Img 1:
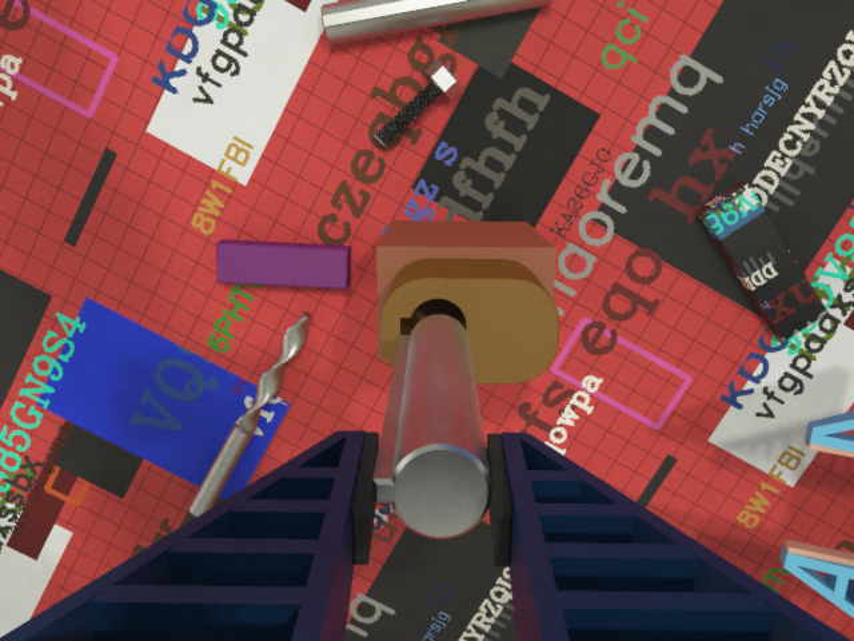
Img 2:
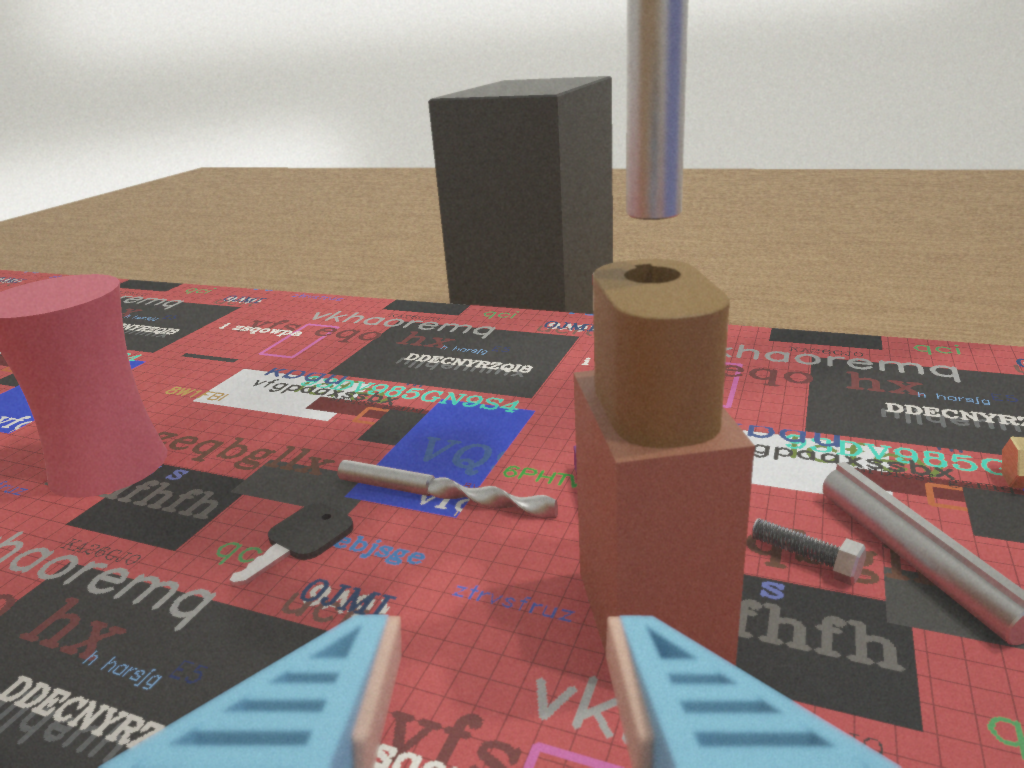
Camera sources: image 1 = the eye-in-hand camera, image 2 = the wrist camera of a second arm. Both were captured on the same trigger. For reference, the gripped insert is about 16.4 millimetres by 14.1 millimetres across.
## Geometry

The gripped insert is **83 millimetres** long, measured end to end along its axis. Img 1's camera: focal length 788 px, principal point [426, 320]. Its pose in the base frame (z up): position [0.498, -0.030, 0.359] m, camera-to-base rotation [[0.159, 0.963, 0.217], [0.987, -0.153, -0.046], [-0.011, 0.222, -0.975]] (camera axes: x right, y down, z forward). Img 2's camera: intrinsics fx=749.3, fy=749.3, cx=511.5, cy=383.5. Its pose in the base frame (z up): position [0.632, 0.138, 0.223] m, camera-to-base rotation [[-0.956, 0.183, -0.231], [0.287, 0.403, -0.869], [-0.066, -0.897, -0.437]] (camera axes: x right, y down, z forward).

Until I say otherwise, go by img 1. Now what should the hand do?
It's lined up and straight, so slide it straight in.
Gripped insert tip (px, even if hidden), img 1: [438, 342]
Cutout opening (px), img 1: [437, 326]
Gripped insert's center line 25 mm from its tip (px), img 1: [439, 372]
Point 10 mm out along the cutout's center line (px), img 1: [437, 336]
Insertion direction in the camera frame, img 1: [0.01, -0.22, 0.98]
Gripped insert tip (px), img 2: [653, 213]
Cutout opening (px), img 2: [652, 274]
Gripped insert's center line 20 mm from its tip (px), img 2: [655, 132]
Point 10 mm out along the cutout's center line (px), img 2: [652, 237]
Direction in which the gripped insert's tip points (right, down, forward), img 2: [0.07, 0.90, 0.44]
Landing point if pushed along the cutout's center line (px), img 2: [652, 274]
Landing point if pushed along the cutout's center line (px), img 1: [438, 326]
